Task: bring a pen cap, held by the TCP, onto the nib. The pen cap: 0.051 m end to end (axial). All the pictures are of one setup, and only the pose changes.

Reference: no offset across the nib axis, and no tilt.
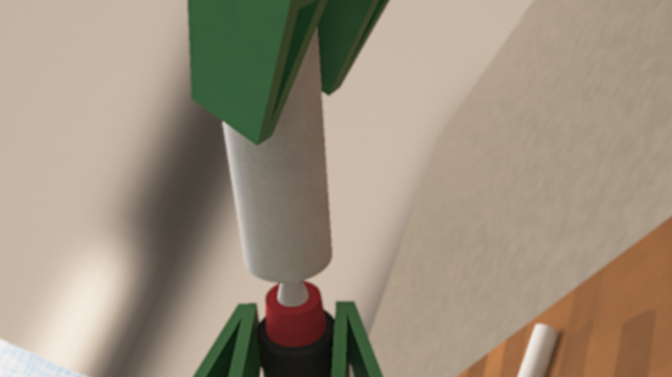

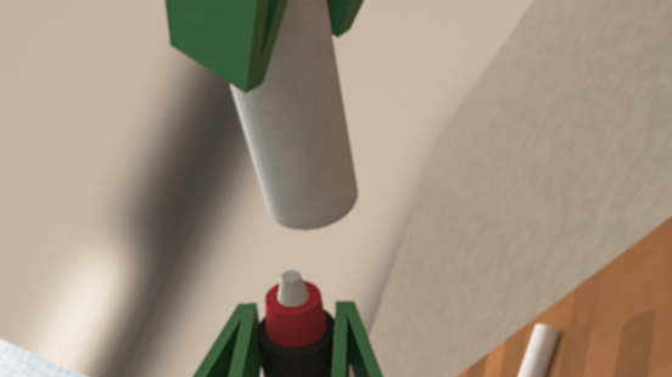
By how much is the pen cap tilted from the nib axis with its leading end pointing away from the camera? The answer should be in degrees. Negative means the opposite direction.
10.7
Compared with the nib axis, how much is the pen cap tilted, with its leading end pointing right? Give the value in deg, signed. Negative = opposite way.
6.5
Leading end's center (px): (312, 198)
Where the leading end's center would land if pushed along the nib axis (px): (318, 273)
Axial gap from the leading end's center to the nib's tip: 16.0 mm

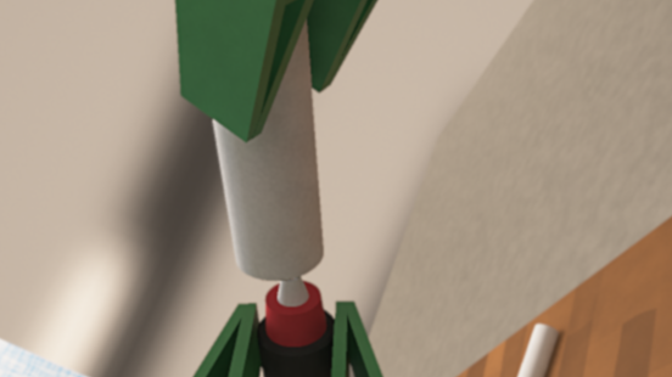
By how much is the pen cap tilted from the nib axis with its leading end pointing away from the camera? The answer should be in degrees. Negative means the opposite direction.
0.0
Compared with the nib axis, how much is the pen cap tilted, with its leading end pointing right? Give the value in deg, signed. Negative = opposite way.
0.0
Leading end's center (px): (280, 255)
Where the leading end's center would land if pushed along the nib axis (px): (282, 276)
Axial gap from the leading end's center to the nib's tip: 4.7 mm
